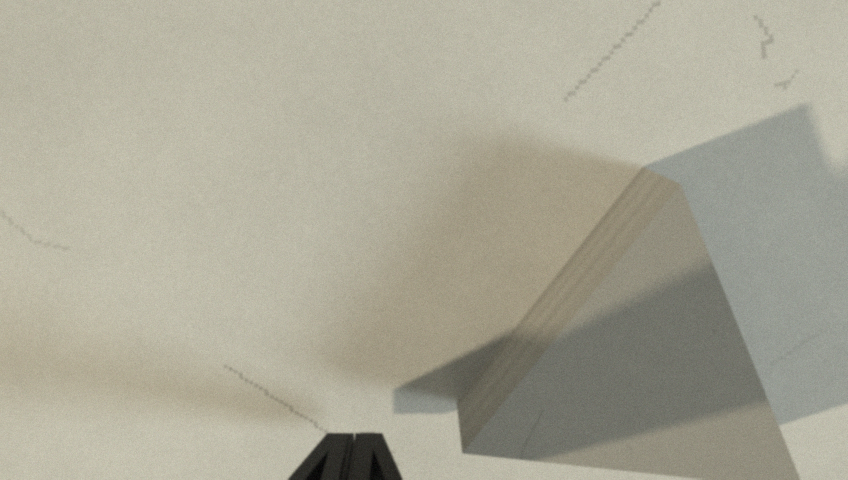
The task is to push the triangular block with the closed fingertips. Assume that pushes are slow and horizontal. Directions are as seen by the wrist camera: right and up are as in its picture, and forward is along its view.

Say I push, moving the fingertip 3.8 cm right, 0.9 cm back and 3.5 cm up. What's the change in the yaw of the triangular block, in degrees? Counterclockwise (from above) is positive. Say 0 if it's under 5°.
-8

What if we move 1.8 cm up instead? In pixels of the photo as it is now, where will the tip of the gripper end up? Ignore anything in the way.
[355, 327]

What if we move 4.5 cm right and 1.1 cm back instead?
[677, 470]
